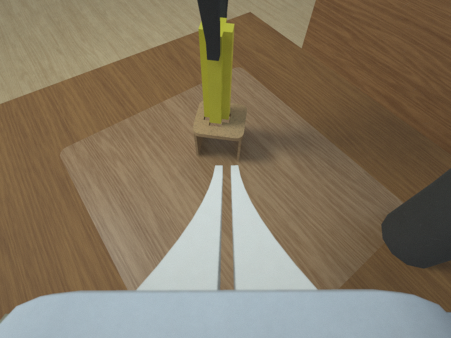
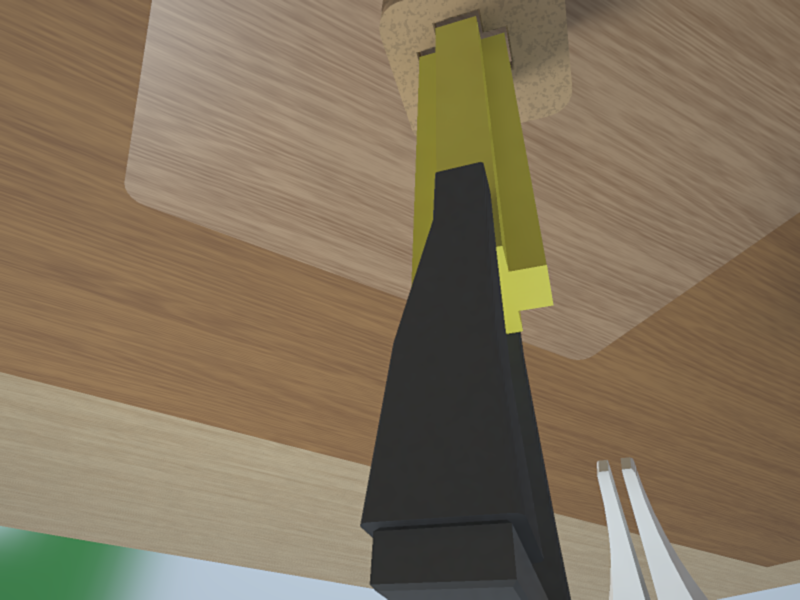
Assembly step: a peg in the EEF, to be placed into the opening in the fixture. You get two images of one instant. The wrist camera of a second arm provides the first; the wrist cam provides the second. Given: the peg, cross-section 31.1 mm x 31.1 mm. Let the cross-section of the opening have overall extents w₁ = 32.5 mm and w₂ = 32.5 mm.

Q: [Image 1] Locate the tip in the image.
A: (217, 114)

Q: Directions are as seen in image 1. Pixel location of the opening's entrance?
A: (217, 116)

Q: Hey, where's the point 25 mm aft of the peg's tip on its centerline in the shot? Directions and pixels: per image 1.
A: (217, 99)

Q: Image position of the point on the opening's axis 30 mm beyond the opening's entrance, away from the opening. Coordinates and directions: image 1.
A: (217, 98)

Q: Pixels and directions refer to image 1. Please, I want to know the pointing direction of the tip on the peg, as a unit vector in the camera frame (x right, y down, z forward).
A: [-0.02, 0.53, 0.85]

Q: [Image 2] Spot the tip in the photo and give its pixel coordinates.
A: (465, 63)

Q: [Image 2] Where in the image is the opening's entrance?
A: (465, 60)

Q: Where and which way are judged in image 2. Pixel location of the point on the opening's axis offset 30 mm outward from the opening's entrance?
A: (469, 103)

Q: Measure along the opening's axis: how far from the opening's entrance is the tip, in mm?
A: 3.4 mm

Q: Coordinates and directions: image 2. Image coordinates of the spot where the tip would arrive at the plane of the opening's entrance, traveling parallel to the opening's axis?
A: (464, 59)

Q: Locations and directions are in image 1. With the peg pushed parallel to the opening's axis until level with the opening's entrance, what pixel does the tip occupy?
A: (217, 116)

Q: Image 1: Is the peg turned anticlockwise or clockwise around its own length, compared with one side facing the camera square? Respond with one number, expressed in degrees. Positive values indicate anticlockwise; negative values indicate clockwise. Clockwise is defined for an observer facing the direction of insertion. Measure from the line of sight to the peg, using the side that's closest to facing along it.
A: -9.6

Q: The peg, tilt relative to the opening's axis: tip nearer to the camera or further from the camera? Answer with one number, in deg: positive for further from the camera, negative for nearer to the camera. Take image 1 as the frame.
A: -0.2

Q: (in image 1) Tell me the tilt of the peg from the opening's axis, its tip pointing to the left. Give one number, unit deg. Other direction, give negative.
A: 0.0

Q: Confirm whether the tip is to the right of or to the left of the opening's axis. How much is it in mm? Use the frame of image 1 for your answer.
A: 0.1 mm left

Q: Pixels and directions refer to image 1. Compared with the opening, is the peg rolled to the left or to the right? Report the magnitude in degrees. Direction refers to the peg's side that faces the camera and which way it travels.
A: 0.0°

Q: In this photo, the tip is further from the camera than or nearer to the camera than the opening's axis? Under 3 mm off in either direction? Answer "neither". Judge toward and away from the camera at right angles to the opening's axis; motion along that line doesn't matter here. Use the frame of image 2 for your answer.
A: neither

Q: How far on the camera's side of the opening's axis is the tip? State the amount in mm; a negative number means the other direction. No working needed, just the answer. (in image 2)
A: 0.6
